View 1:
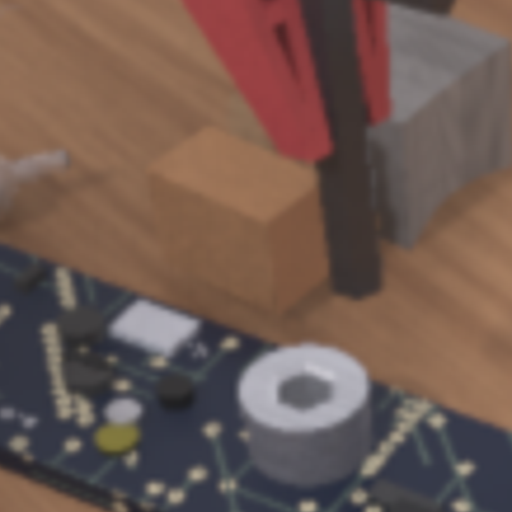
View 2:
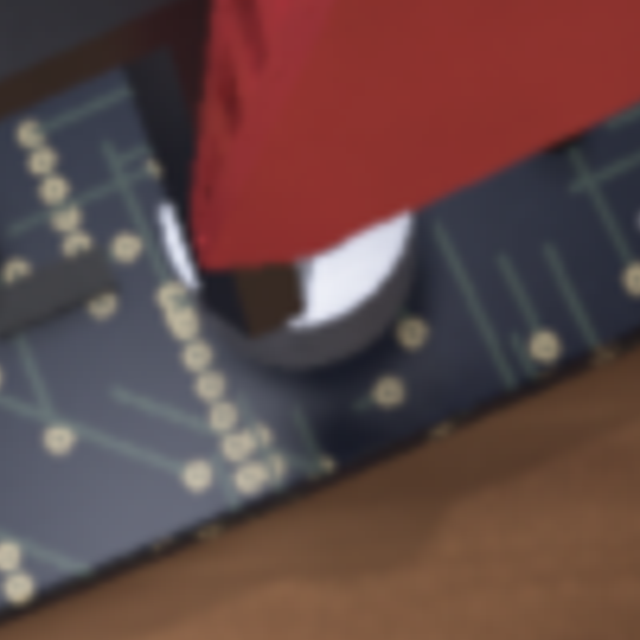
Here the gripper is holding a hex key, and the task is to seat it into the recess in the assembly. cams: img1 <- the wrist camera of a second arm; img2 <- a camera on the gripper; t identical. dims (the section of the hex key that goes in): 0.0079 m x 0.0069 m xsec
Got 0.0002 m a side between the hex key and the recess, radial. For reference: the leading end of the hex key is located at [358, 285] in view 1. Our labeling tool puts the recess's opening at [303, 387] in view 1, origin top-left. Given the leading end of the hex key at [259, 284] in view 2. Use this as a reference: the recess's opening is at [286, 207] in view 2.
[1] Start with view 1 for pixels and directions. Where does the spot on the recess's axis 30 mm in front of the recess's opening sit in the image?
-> [281, 208]
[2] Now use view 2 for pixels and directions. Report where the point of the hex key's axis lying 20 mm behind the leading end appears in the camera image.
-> [231, 172]
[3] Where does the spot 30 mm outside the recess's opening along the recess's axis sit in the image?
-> [239, 37]
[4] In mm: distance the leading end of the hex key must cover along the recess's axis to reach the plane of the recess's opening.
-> 13.2 mm
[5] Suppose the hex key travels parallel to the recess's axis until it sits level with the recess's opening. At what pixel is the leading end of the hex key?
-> [277, 342]
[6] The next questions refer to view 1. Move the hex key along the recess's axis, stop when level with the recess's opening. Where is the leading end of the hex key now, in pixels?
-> [365, 360]
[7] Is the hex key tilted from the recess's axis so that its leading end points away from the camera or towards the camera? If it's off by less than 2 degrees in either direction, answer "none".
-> none
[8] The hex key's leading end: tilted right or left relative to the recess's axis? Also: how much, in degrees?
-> 1 degree right
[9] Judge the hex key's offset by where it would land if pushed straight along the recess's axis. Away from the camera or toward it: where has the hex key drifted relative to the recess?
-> Away from it
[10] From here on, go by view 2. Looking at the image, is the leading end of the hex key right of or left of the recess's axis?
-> left
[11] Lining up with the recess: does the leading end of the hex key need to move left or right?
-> right
